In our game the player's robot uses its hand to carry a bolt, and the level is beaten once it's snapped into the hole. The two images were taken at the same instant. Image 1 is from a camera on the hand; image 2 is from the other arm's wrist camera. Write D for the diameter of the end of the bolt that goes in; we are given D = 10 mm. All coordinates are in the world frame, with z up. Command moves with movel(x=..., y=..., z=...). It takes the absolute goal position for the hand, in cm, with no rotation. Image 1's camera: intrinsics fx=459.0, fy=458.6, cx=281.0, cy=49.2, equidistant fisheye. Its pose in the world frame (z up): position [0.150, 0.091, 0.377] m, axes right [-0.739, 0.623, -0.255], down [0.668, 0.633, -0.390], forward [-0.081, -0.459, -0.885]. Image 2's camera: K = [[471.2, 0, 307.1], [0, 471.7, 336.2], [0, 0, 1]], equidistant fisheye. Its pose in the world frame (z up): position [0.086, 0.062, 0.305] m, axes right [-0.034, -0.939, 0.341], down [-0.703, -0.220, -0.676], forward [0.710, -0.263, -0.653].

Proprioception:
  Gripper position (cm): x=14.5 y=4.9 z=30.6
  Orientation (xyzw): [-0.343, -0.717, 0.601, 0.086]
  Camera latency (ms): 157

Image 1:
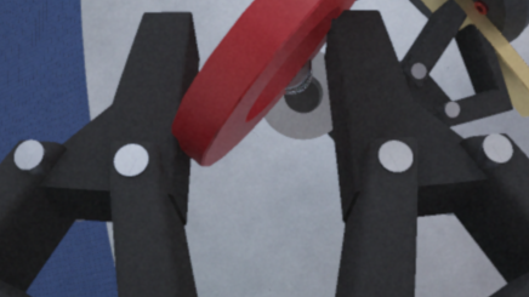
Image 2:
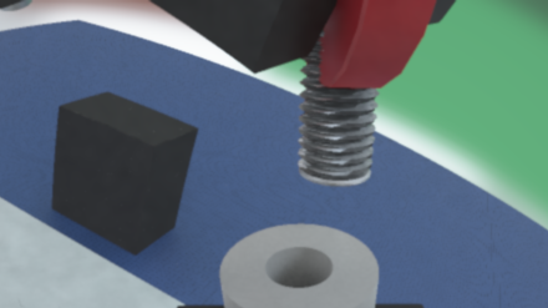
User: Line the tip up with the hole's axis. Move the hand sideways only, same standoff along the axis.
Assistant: movel(x=14.5, y=5.4, z=30.4)
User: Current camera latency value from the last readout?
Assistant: 157 ms
